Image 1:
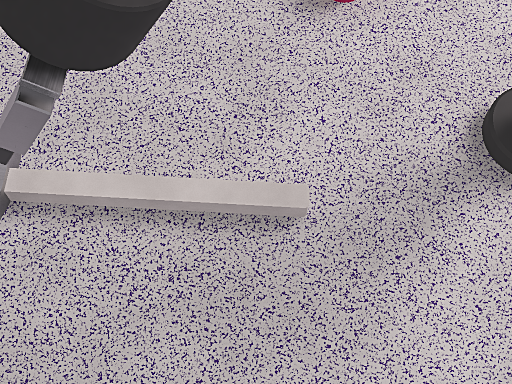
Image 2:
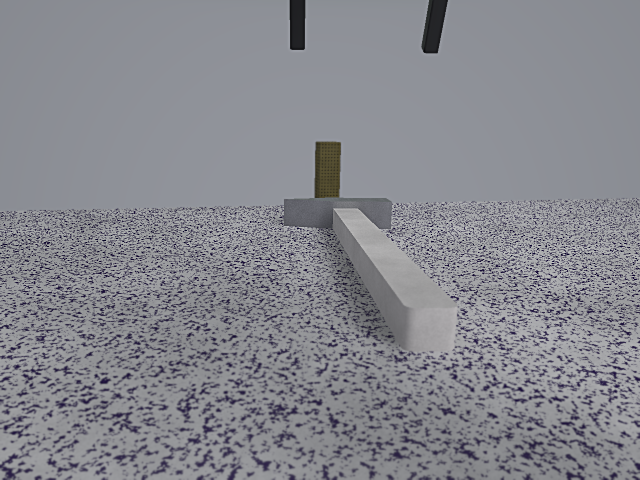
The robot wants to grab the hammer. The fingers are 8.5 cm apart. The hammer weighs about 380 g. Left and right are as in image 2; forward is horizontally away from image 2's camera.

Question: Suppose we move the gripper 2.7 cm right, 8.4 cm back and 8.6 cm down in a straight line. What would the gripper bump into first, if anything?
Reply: Nothing
